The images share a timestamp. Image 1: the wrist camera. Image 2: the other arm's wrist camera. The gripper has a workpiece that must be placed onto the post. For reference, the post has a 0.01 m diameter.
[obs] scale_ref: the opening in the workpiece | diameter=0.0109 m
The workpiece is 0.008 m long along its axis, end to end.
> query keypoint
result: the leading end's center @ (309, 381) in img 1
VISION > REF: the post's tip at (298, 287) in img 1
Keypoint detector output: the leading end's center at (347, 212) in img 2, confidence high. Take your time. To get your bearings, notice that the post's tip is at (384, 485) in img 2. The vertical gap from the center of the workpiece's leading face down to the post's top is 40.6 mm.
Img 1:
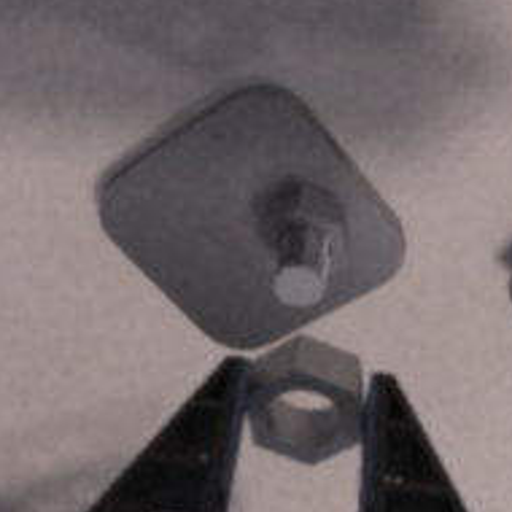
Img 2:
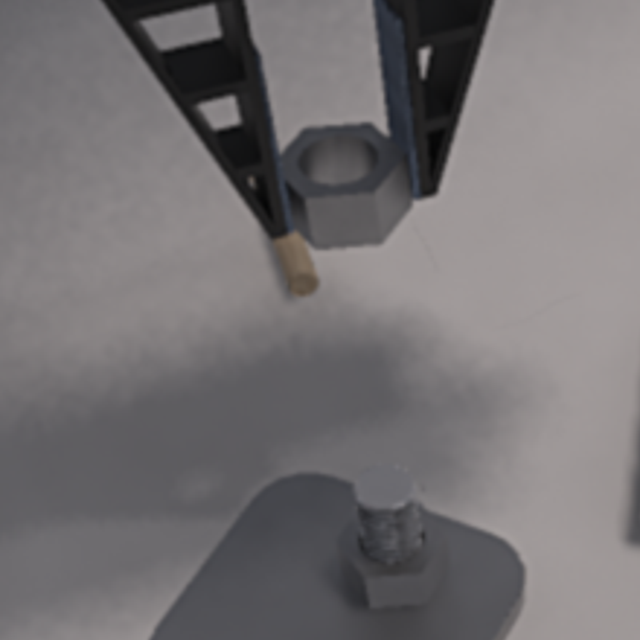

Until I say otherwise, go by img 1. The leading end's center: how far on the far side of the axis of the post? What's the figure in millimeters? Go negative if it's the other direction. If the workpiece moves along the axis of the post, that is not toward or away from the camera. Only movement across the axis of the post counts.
-14

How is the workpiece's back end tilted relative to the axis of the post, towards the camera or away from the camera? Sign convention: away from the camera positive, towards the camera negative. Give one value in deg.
-2
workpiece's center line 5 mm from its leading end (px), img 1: (305, 403)
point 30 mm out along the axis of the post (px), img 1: (283, 397)
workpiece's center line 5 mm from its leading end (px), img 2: (342, 181)
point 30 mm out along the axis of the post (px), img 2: (363, 342)
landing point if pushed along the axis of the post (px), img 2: (376, 418)
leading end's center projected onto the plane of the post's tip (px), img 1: (326, 227)
